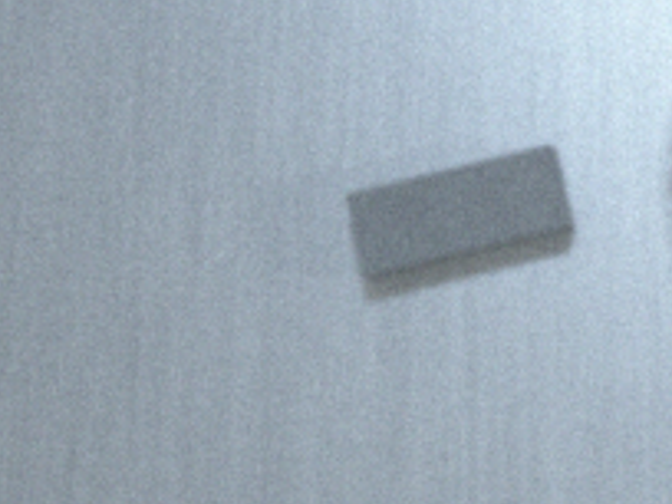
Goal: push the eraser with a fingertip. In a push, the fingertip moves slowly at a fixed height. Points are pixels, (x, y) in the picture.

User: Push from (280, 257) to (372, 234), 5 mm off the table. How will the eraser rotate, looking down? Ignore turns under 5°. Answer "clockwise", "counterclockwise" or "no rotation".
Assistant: no rotation
